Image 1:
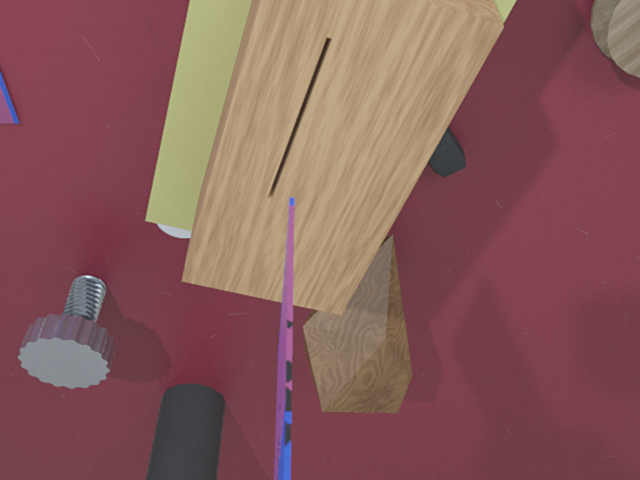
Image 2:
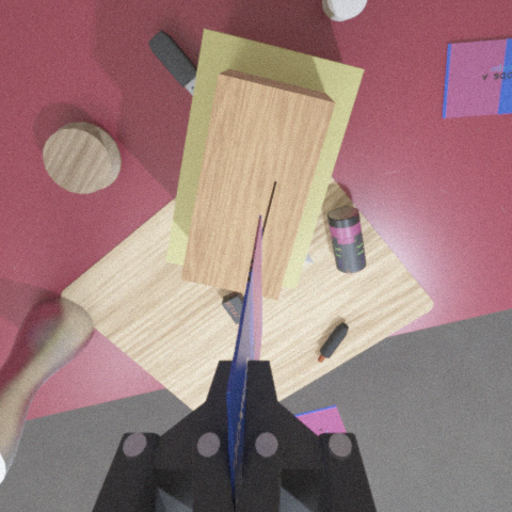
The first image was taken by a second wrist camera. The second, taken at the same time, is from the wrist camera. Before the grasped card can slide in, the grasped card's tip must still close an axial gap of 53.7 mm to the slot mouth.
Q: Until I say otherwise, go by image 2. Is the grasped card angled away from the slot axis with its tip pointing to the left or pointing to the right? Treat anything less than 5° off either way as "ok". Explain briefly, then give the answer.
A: Tip at (260, 276)
50 mm back along its center line: (249, 367)
If it were straight, that would be at (253, 373)
The difference has a component of 4.5 px to the left
At about 3.49 px/mm, that's 4.5 / 3.49 = 1.3 mm
Its rear end leans asin(1.3 / 50) = 1° that way, so its tip points to the right
Answer: ok

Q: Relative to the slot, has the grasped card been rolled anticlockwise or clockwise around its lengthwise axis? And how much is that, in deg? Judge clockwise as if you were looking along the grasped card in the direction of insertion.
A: Anticlockwise, 13°

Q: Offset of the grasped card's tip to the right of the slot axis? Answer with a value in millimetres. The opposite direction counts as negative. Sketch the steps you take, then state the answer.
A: Tip at (260, 276), slot at (263, 227)
Gap along the axis ≈ 53.7 mm
Pushed straight in, it lands at (265, 221)
Its miss has a component of 0.8 px to the right
Scale that way ≈ 1.86 px/mm
Offset = 0.8 / 1.86 = 0.4 mm
Answer: 0.4

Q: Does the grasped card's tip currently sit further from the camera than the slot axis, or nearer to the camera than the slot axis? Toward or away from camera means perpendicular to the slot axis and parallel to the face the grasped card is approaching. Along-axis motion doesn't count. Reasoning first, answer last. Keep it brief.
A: Image 2: tip at (260, 276), slot at (263, 227)
Image 1: tip at (285, 286), slot at (296, 126)
Let g be the gap along the axis, d the offset away from image 2's camera, and s the offset to the right in image 2
s ≈ 0.4 mm
In image 2 it looks 19.8 mm out along the axis: 0.44 g + 0.9 d = 19.8
In image 1 it looks 34.3 mm out along the axis: 0.58 g - 0.81 d - 0.08 s = 34.3
Solving: g = 53.4 mm, d = -4.1 mm
Answer: Nearer

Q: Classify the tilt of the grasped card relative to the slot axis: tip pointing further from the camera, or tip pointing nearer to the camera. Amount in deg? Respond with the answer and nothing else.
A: Further, 2°
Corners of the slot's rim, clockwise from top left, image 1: (325, 40), (330, 42), (272, 196), (268, 195)
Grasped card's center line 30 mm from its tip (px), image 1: (281, 413)
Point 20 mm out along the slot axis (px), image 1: (294, 173)
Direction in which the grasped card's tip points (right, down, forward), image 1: [-0.02, -0.74, 0.68]
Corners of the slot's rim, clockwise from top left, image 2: (274, 182), (276, 183), (254, 269), (251, 268)
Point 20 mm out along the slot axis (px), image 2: (262, 245)
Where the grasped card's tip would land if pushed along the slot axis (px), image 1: (293, 138)

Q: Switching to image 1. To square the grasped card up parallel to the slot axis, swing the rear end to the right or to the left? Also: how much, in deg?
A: Left, 1°
